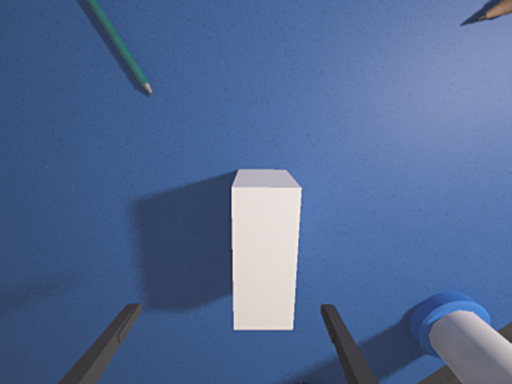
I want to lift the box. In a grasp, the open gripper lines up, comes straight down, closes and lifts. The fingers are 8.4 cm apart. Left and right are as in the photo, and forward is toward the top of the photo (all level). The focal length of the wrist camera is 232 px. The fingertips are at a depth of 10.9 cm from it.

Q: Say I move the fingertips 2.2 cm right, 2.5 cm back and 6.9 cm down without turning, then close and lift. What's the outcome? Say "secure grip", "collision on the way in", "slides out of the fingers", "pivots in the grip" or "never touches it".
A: never touches it
